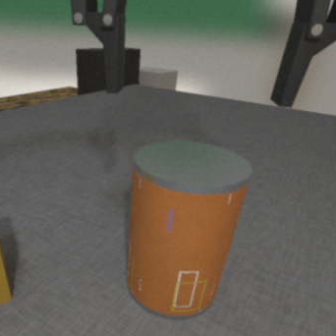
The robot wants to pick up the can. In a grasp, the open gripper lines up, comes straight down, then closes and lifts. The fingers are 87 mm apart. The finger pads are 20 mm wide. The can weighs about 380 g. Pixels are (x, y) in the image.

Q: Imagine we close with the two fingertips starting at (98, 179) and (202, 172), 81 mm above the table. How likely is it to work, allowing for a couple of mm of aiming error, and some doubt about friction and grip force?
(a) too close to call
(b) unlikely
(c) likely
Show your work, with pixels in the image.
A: Way in: clear.
The fingers overlap it by 29 mm from their tips.
They meet a corner or a slope.
That's too steep for friction to hold.
Answer: b
